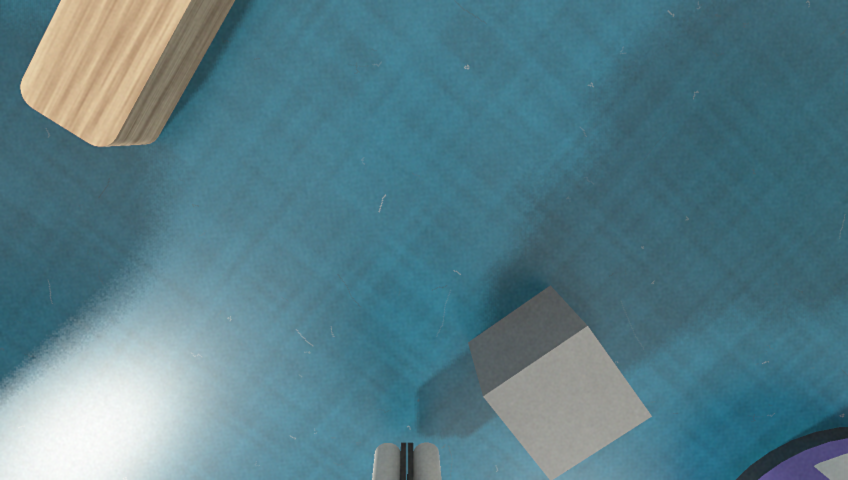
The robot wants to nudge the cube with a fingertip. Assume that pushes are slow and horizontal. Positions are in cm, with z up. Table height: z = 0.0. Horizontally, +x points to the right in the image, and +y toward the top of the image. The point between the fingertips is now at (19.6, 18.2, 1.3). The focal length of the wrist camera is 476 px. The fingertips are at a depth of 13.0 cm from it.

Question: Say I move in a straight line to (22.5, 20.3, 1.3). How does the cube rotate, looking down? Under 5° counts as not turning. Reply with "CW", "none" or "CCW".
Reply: none

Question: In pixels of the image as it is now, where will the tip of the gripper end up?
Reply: (515, 397)

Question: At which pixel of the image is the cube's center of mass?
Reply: (550, 375)

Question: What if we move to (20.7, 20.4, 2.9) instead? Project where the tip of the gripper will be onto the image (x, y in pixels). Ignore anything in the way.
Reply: (453, 433)
